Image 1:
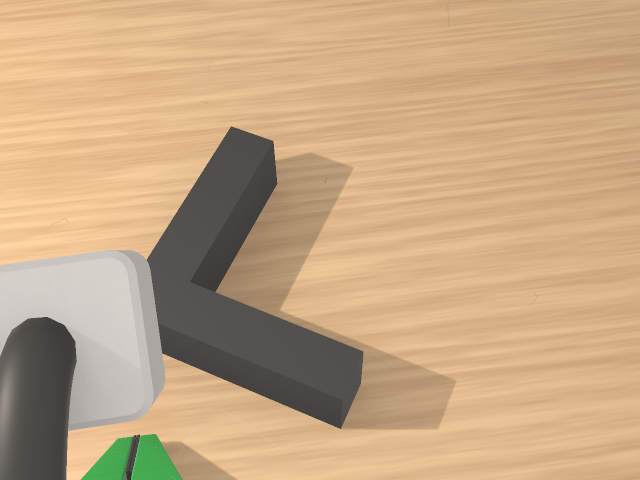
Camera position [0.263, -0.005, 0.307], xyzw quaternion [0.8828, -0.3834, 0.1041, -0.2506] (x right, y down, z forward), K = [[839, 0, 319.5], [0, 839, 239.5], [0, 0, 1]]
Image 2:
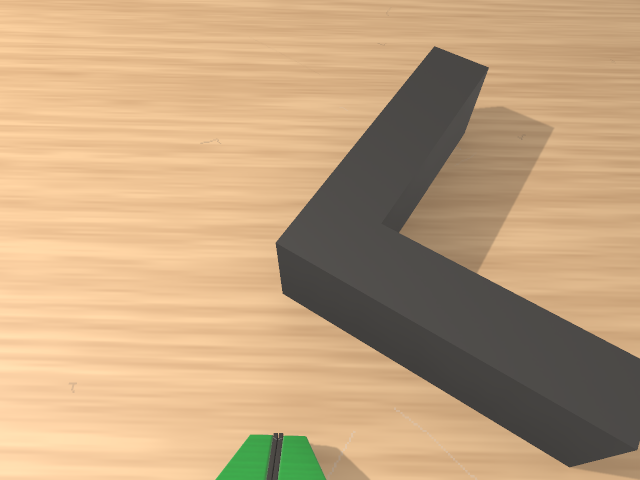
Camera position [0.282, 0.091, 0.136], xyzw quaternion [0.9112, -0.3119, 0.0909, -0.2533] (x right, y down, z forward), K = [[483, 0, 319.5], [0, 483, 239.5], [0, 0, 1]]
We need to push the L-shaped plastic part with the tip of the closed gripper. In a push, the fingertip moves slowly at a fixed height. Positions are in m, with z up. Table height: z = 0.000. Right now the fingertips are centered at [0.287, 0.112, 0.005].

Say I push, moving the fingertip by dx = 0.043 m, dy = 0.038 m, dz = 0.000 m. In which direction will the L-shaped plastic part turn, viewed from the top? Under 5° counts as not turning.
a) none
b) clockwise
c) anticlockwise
b
